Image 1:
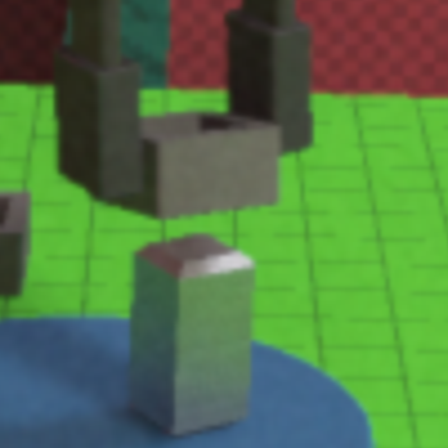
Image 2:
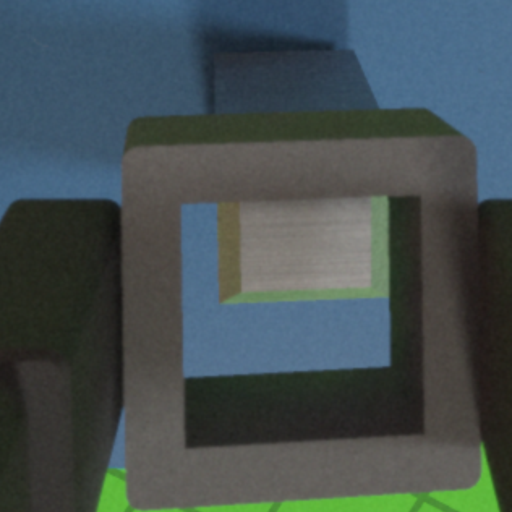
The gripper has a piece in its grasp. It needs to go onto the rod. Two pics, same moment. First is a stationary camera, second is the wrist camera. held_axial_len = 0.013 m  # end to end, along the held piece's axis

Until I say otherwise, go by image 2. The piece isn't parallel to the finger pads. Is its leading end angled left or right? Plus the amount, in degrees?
6 degrees left

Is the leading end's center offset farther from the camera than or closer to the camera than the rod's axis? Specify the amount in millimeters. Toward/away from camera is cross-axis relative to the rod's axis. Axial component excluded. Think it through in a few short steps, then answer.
Image 2: leading end at [285, 266], rod at [305, 227]
Image 1: leading end at [183, 201], rod at [194, 247]
Let g be the gap along the axis, d the offset away from image 2's camera, and s the offset to the right in image 2
s ≈ -2.2 mm
In image 2 it looks 2.7 mm out along the axis: 0.4 g + 0.92 d + 0.02 s = 2.7
In image 1 it looks 7.8 mm out along the axis: 0.94 g - 0.26 d + 0.23 s = 7.8
Solving: g = 8.6 mm, d = -0.8 mm
Final answer: 0.8 mm closer

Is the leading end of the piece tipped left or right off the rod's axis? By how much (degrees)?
4 degrees left

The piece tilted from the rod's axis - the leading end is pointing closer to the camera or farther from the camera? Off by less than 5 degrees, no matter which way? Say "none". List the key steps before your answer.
Leading end at [285, 266]
10 mm back along its center line: [298, 305]
If it were straight, that would be at [293, 326]
The difference has a component of 18.9 px closer to the camera
At about 12.94 px/mm, that's 18.9 / 12.94 = 1.5 mm
Its rear end leans asin(1.5 / 10) = 9° that way, so its leading end points farther from the camera
Final answer: farther
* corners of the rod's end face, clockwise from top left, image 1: [149, 242], [204, 231], [240, 252], [183, 263]
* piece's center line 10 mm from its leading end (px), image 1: [183, 144]
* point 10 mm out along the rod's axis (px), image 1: [196, 192]
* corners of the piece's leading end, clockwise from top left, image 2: [126, 116], [435, 106], [440, 413], [130, 431]
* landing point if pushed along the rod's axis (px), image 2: [279, 224]
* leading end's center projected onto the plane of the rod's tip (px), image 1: [181, 248]
